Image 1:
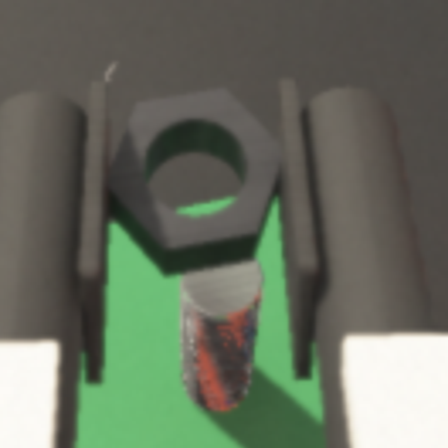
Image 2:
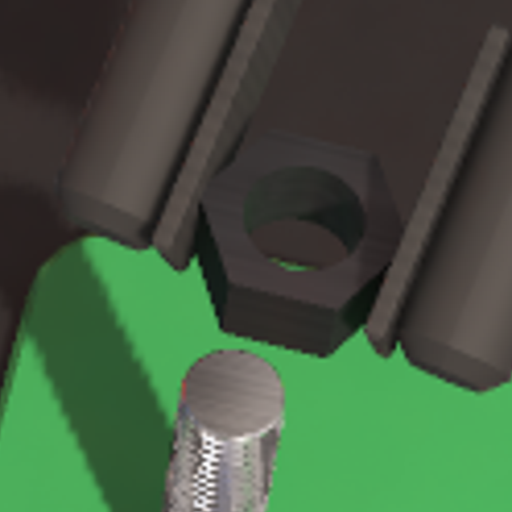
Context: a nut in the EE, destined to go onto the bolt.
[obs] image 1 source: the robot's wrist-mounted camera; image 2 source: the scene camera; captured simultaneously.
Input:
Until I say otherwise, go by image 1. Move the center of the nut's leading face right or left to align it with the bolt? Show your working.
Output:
Leading end at (194, 198), bolt at (222, 277)
Gap along the axis ≈ 19.0 mm
Pushed straight on, it lands at (193, 277)
Its miss has a component of 29.2 px left
Scale that way ≈ 10.65 px/mm
Offset = 29.2 / 10.65 = 2.7 mm
=> right
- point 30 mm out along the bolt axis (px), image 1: (231, 143)
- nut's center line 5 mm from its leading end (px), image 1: (195, 175)
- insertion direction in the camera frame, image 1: [-0.03, 0.53, 0.84]
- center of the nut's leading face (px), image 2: (294, 270)
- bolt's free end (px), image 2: (233, 392)
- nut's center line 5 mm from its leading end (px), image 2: (301, 231)
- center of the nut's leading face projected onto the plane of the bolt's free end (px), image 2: (268, 407)
